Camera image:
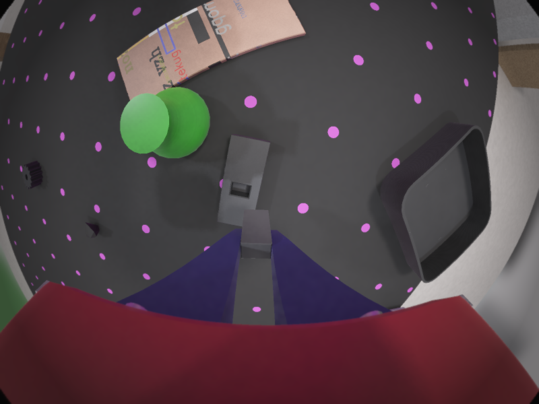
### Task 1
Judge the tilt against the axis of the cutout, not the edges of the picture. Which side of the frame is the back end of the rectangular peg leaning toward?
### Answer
Right
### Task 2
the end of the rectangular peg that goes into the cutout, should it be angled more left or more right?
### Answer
right
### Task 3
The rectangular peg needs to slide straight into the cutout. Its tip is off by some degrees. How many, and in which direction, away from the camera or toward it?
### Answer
3 degrees, toward the camera.
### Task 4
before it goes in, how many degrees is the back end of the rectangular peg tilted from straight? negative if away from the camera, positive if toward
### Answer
-3°
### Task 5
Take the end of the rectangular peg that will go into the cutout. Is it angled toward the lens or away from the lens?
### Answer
Toward the lens
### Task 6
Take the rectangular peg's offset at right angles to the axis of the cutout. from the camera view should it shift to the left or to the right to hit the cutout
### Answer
to the left
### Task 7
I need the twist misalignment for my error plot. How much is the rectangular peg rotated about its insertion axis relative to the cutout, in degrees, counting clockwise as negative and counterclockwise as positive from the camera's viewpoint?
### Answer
9°
